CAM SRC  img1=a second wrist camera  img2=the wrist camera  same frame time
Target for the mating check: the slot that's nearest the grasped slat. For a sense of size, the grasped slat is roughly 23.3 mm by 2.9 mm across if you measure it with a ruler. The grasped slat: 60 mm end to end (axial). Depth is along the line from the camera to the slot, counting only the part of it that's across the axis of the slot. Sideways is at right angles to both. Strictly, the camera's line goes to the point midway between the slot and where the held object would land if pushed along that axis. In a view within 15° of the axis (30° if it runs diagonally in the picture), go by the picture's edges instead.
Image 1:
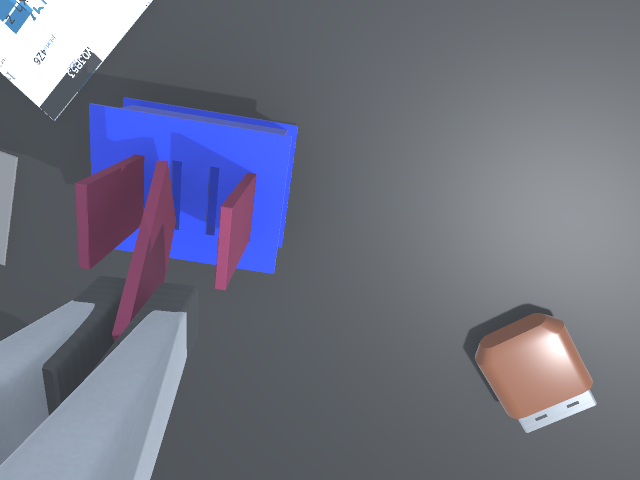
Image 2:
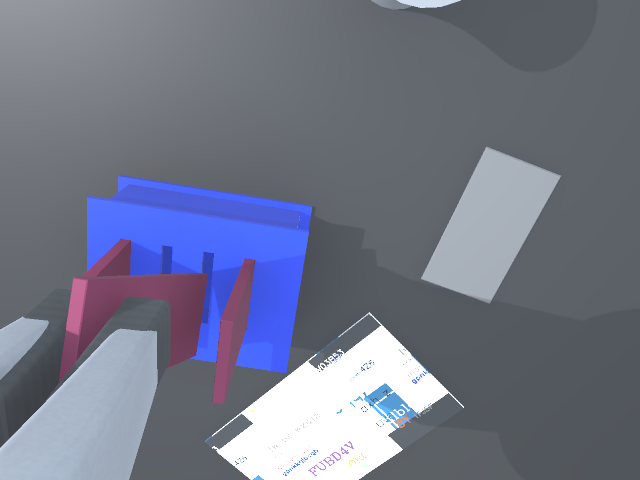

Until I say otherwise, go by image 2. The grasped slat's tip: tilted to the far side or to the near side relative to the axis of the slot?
Far side
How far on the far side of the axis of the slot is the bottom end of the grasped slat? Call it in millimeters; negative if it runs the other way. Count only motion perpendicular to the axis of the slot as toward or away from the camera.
3.8
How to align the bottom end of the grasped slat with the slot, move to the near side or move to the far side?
Near side
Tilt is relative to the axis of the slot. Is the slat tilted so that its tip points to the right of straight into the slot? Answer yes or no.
yes
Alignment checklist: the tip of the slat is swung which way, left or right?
right
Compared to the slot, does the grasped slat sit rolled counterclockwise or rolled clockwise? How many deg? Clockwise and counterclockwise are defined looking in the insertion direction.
2.9° counterclockwise
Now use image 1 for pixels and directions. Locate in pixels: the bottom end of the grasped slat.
[167, 191]
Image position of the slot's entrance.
[175, 196]
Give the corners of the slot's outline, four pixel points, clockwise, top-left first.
[171, 160], [181, 161], [179, 230], [169, 228]
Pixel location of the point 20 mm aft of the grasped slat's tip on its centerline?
[157, 237]
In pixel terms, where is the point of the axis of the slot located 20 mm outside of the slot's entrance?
[152, 215]
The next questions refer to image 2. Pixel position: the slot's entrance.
[205, 288]
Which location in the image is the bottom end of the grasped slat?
[197, 314]
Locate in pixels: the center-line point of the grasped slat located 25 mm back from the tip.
[158, 323]
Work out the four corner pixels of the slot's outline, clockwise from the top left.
[203, 251], [214, 253], [207, 323], [197, 322]
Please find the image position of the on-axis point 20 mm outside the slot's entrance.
[188, 322]
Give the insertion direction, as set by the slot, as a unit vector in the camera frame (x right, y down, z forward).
[0.04, -0.37, 0.93]
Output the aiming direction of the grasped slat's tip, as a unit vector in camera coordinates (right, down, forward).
[0.16, 0.04, 0.99]
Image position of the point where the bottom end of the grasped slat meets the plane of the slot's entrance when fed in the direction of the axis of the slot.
[204, 300]
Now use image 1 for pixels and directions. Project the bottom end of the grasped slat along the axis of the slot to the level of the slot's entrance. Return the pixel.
[176, 184]
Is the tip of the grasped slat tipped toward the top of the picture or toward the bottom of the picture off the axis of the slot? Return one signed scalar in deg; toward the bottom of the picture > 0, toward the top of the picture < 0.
-23.4
